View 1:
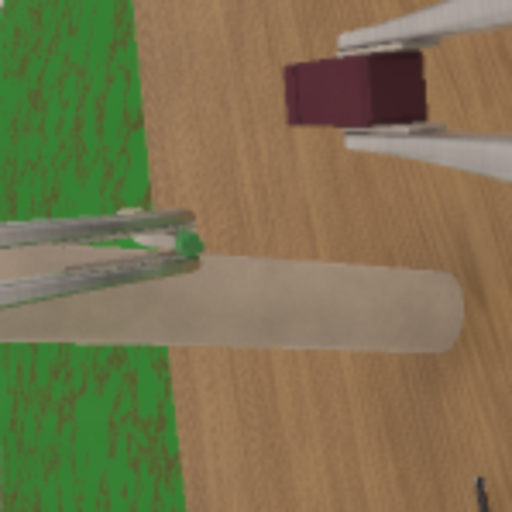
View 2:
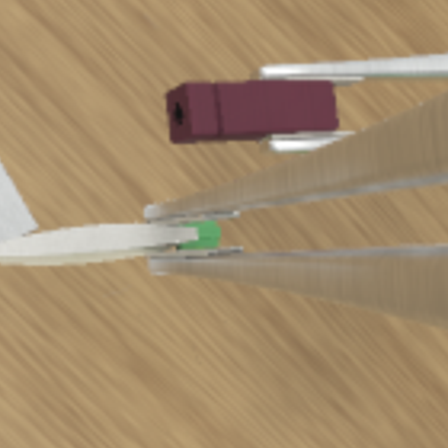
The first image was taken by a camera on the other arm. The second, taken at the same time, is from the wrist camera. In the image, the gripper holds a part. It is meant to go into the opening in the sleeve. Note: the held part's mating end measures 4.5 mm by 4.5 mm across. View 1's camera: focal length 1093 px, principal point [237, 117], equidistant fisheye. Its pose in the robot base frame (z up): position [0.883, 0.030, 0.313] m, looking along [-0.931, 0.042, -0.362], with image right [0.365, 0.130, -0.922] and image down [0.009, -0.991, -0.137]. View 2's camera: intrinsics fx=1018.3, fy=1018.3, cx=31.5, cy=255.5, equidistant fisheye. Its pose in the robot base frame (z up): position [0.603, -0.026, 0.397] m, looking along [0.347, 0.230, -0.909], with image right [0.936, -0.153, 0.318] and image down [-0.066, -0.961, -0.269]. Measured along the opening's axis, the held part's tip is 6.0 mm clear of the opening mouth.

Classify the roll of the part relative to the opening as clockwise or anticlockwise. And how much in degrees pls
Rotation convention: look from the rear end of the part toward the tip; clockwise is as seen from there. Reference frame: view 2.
Hard to tell from this view: probably between 4° anticlockwise and 39° anticlockwise. A closer look or another angle would help.
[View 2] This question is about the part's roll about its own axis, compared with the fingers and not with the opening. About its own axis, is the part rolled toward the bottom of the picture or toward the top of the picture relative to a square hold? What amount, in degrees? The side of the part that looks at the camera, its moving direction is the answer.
Can't tell exactly from this view: probably between 16° up and 19° down. A closer look or another angle would help.
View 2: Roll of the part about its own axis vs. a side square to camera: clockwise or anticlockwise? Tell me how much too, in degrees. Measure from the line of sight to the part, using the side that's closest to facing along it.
Unclear from this view: probably between 35° clockwise and 25° anticlockwise. I'd look again from closer, or from another side.
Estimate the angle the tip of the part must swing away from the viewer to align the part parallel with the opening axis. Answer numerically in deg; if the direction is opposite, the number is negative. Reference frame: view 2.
-1
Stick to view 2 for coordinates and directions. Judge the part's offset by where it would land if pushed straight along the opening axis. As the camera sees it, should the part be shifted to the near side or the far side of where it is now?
the far side
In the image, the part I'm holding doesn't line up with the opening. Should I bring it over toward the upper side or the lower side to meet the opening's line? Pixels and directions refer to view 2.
upper
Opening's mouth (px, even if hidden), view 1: [314, 93]
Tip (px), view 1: [192, 246]
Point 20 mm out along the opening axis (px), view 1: [279, 96]
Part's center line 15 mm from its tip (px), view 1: [172, 237]
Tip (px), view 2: [215, 234]
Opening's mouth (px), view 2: [178, 113]
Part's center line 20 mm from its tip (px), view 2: [111, 242]
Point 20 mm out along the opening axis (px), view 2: [85, 118]
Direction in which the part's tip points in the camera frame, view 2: [0.96, -0.08, 0.28]
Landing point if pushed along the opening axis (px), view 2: [245, 231]
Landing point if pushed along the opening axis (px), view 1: [201, 249]
